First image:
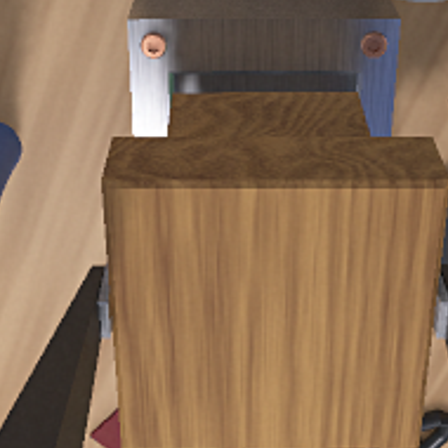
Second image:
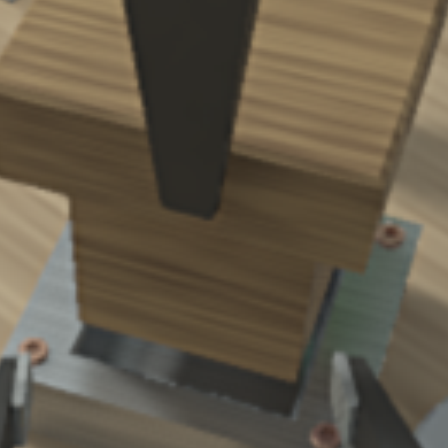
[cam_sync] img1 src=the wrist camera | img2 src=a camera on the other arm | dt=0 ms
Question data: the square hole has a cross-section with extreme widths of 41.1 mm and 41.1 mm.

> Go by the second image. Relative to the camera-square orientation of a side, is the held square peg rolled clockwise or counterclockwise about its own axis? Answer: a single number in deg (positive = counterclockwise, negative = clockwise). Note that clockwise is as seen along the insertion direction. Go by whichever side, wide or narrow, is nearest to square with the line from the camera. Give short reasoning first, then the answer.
Across its leading end, its midline runs from (122, 244) to (317, 296)
Square to the camera, that would run from (117, 263) to (320, 277)
So it's rolled about 14° clockwise
Answer: -14

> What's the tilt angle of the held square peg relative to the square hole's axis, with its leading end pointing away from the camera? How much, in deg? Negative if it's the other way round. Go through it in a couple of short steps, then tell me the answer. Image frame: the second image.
If it were straight, the held square peg would be seen about 38° from end-on
It's seen about 38° from end-on
Its rear end leans 38 - 38 = 0°
Answer: 0

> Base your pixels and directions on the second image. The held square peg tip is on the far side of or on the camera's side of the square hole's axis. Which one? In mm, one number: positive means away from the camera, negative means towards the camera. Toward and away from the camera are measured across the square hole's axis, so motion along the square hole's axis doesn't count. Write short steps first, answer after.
The second image: leading end at (218, 270), square hole at (216, 296)
The first image: leading end at (264, 174), square hole at (264, 160)
Let g be the gap along the axis, d the offset away from the second image's camera, and s the offset to the right in the second image
s ≈ 0.0 mm
In the second image it looks 4.8 mm out along the axis: 0.6 g + 0.8 d = 4.8
In the first image it looks -0.2 mm across the axis (right is positive): -0.99 d - 0.17 s = -0.2
Solving: g = 7.7 mm, d = 0.2 mm
Answer: 0.2
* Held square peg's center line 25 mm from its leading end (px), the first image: (267, 226)
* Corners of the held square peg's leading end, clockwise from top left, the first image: (178, 95), (351, 95), (342, 246), (183, 247)
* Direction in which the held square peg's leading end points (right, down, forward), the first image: [0.00, -0.52, 0.86]
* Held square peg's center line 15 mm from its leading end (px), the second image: (222, 216)
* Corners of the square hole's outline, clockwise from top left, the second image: (149, 191), (348, 243), (291, 414), (76, 351)
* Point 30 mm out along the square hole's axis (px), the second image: (224, 189)
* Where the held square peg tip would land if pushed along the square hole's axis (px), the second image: (216, 295)
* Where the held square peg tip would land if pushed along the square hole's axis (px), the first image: (263, 160)
